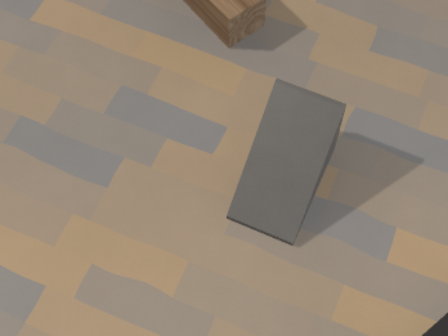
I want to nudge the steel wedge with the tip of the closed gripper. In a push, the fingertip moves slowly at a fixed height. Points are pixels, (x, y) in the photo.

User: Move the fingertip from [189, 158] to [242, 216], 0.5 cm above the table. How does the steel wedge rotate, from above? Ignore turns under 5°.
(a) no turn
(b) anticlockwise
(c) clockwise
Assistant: b
